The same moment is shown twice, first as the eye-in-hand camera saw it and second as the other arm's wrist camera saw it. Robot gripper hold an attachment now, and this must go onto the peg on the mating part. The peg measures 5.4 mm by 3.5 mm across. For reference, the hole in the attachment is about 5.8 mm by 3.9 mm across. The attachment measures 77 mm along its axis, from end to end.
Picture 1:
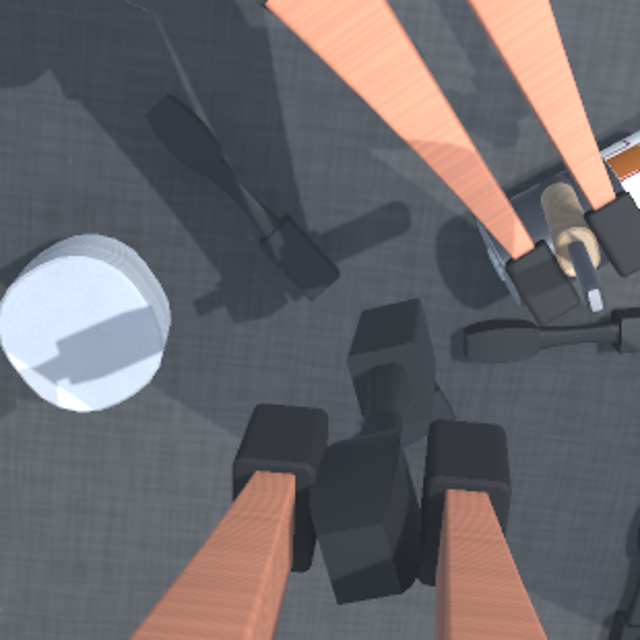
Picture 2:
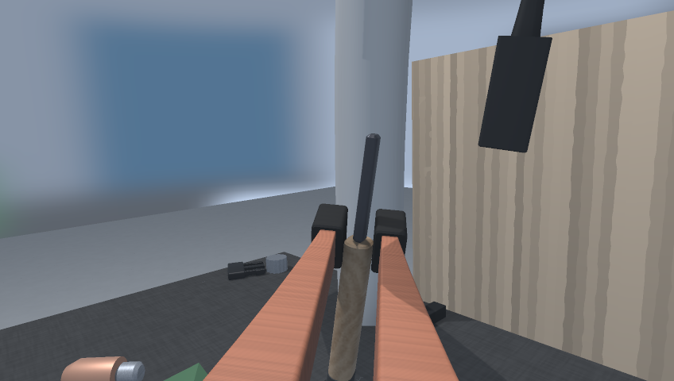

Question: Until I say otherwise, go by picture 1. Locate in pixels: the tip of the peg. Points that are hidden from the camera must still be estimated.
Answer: (595, 300)
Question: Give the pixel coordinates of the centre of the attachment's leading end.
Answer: (398, 337)
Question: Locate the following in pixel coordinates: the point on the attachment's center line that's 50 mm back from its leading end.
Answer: (378, 457)
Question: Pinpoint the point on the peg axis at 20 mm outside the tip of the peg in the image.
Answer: (609, 338)
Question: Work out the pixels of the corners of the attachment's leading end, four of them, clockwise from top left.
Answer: (360, 310), (420, 296), (437, 364), (378, 376)
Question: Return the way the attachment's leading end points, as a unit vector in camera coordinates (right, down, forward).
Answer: [0.10, -0.34, 0.93]
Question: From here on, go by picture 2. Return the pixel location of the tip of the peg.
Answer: (373, 134)
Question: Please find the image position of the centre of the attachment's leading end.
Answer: (502, 146)
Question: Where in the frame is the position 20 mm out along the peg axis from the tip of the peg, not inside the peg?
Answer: (383, 61)
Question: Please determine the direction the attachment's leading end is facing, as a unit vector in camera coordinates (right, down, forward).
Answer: [-0.09, 0.96, 0.28]
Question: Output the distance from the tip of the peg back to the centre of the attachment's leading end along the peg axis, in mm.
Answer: 2 mm
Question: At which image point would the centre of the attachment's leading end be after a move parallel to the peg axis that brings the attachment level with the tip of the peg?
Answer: (500, 156)
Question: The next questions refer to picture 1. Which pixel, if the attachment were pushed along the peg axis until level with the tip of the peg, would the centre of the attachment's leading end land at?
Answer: (399, 333)
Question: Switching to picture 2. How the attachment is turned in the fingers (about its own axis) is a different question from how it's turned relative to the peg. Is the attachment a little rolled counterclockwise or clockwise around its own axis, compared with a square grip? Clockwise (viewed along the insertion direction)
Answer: counterclockwise
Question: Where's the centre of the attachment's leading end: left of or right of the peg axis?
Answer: right
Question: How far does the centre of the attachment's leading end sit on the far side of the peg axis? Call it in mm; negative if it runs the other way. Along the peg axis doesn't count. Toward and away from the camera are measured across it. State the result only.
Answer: -8
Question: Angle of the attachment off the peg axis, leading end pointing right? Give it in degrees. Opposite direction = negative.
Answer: 1
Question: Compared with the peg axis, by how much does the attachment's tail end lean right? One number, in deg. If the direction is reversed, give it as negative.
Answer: -1
